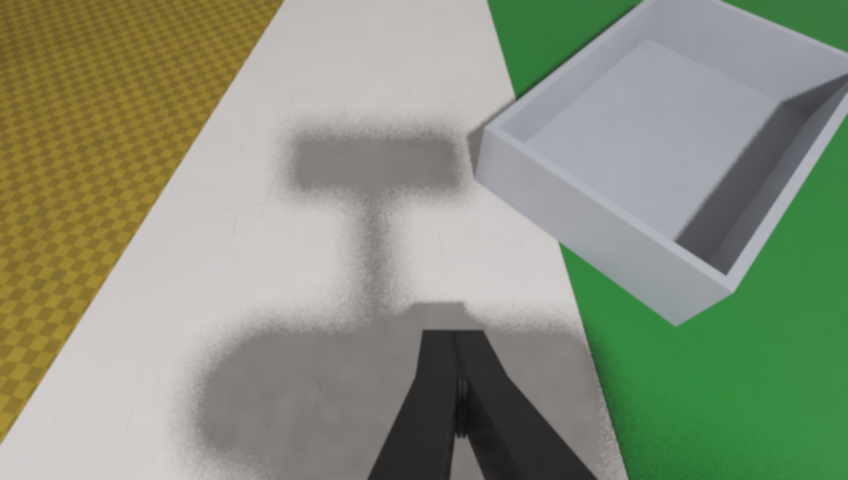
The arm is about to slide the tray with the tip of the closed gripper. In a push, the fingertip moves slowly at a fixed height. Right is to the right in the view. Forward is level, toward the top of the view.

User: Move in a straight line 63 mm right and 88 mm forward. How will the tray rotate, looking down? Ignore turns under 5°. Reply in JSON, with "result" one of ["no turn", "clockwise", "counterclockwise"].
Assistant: {"result": "clockwise"}

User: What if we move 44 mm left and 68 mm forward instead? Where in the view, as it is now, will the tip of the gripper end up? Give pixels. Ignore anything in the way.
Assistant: (339, 184)
